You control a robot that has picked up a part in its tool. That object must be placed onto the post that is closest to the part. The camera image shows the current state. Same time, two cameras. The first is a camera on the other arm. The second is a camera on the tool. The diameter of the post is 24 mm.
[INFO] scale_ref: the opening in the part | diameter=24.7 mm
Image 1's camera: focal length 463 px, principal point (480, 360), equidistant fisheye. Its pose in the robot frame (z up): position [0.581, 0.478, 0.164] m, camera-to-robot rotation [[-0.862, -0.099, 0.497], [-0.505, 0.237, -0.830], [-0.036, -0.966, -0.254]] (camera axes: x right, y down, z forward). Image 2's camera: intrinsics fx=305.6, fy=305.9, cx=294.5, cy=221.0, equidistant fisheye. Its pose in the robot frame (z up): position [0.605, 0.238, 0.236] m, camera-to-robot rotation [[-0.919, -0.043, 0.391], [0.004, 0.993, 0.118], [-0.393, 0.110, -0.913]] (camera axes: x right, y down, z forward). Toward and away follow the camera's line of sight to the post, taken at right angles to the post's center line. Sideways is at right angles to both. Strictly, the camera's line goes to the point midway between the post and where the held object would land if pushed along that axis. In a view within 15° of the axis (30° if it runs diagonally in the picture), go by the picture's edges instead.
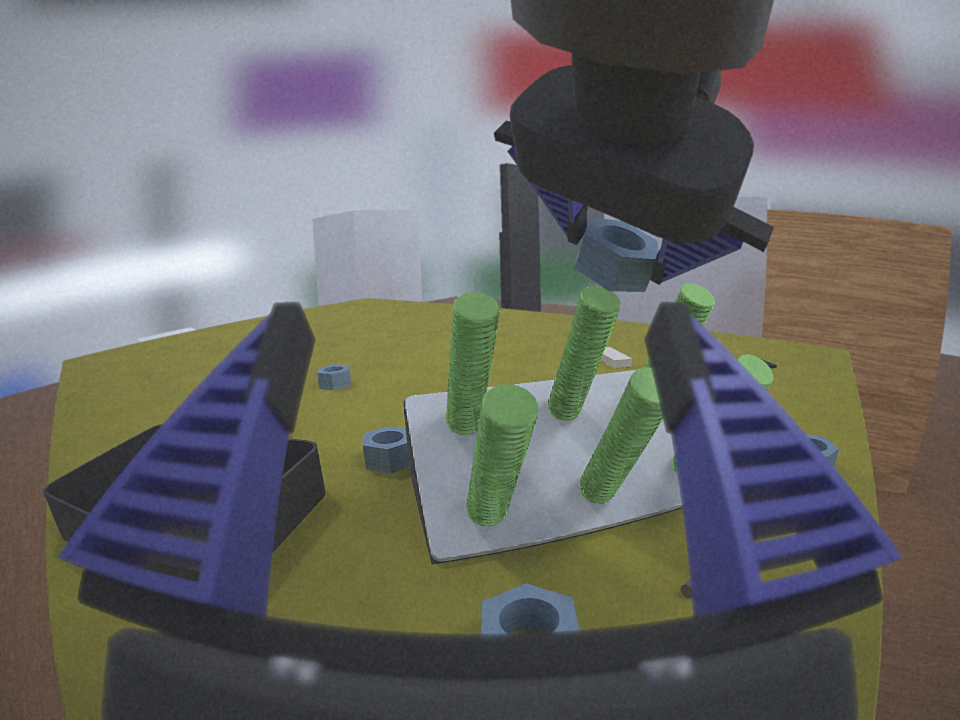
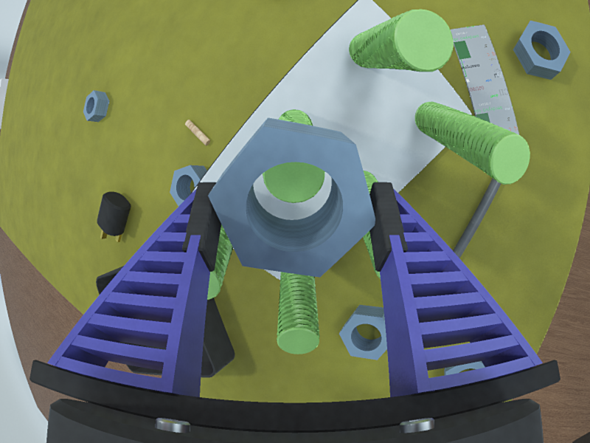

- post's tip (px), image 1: (601, 298)
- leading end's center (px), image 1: (610, 270)
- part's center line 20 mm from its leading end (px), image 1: (622, 238)
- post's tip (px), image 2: (293, 175)
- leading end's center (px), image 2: (292, 184)
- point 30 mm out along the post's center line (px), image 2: (293, 212)
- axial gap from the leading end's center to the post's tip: 16.7 mm
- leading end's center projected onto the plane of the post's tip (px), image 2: (292, 167)
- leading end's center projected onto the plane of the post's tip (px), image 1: (603, 295)

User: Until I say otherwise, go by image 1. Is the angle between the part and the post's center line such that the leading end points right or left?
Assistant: left

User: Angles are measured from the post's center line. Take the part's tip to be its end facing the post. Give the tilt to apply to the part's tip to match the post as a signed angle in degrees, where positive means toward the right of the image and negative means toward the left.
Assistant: +2.8°

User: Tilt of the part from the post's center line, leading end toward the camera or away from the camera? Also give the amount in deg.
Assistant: toward, 2.9 degrees

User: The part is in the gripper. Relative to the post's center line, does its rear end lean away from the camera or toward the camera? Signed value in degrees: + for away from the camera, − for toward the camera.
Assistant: 2.9

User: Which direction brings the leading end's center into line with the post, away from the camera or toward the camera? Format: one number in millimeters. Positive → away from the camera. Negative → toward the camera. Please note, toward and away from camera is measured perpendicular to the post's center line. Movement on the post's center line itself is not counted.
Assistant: -3.2

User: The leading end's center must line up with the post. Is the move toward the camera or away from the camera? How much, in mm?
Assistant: toward, 3.2 mm
